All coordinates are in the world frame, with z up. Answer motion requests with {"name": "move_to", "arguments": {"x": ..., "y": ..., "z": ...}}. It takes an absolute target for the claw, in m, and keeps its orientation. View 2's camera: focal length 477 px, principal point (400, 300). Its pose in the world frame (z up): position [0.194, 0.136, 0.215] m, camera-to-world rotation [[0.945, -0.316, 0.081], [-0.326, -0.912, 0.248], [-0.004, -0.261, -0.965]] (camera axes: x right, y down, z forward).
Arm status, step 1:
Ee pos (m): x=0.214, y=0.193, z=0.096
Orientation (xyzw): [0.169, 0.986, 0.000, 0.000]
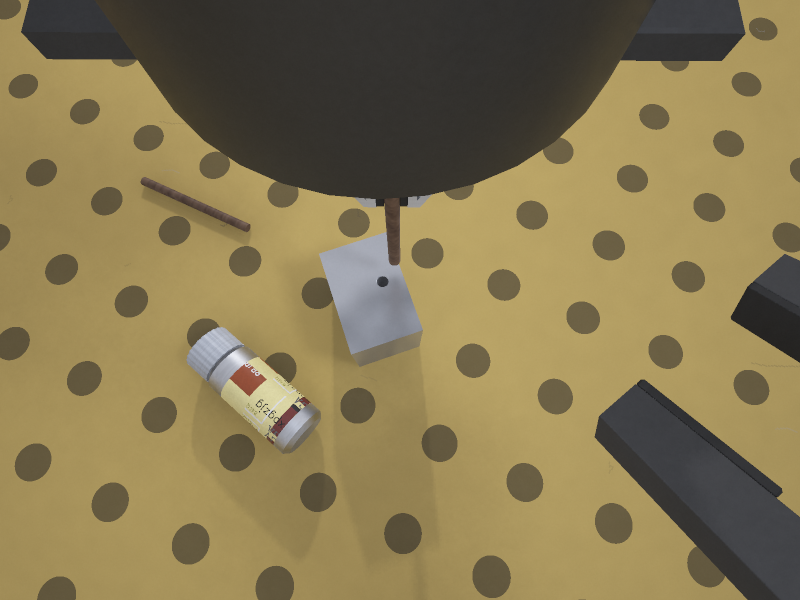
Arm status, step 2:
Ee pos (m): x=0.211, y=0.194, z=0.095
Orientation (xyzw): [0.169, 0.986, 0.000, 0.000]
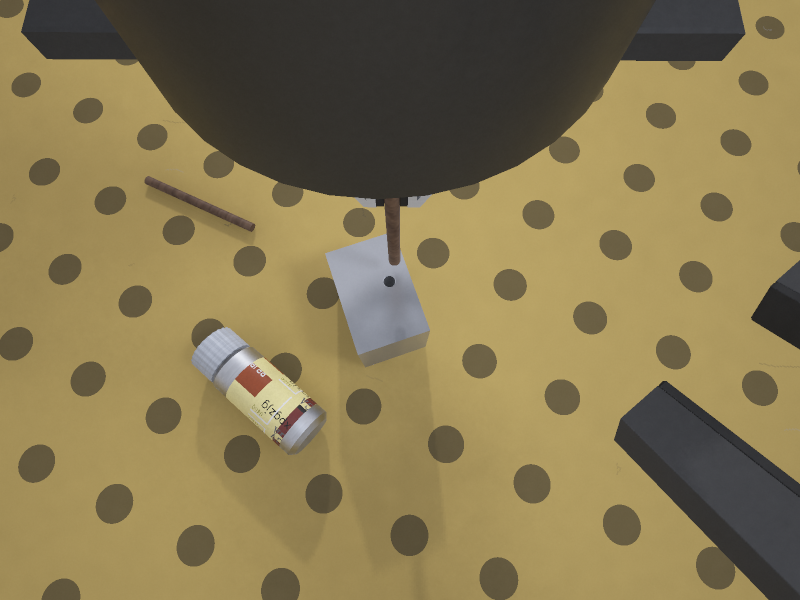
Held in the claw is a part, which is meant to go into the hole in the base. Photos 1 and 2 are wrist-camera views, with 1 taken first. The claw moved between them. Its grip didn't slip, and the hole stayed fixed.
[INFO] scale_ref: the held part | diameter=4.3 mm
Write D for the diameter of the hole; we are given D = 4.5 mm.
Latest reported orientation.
[0.169, 0.986, 0.000, 0.000]

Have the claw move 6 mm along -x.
{"name": "move_to", "arguments": {"x": 0.205, "y": 0.194, "z": 0.095}}

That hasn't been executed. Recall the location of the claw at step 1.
x=0.214, y=0.193, z=0.096

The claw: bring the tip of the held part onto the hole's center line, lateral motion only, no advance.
{"name": "move_to", "arguments": {"x": 0.207, "y": 0.190, "z": 0.095}}
